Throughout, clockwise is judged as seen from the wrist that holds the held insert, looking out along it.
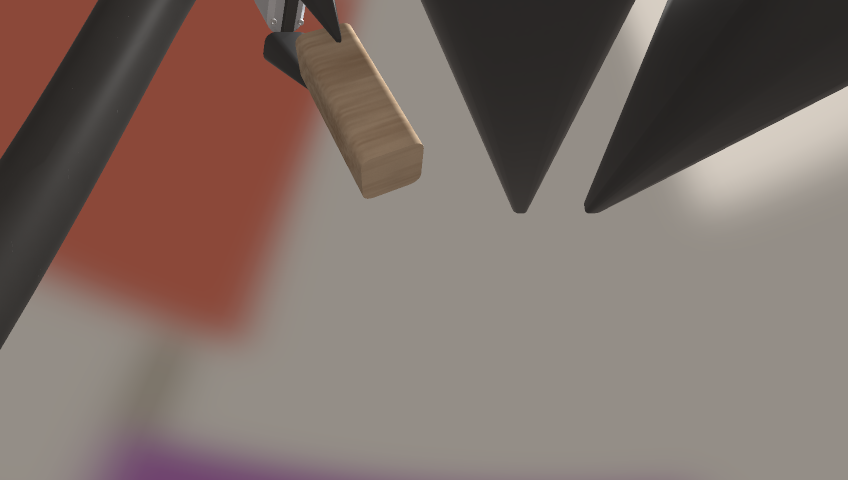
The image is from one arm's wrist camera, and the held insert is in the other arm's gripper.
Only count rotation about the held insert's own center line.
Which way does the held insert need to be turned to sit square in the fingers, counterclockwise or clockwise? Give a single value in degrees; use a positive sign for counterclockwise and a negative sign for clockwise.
18
